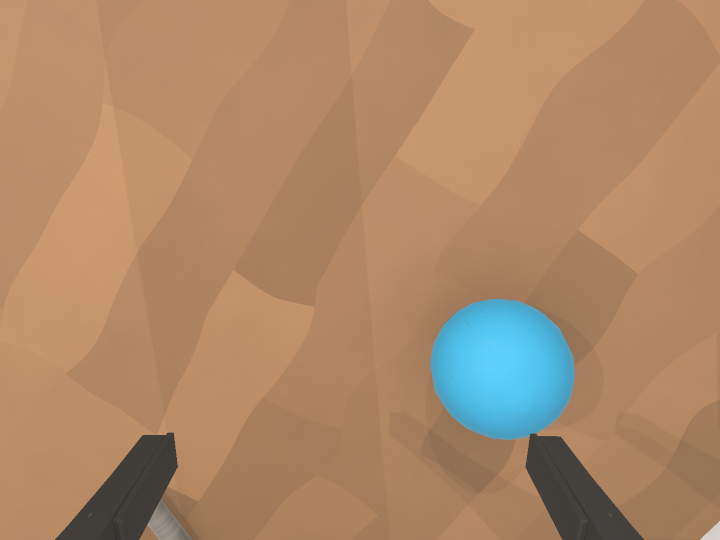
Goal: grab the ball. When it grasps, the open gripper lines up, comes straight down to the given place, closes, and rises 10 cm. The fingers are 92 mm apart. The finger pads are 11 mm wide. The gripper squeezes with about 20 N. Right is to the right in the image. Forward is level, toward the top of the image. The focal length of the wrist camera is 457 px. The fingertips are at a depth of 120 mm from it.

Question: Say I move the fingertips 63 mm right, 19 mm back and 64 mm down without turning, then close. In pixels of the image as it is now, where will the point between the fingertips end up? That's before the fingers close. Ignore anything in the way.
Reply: [508, 383]

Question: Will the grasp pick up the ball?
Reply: Yes.

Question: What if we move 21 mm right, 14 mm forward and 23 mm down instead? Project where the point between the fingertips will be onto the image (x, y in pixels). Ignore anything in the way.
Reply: [423, 360]

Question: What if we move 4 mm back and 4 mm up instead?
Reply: [352, 475]

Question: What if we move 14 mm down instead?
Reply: [352, 418]
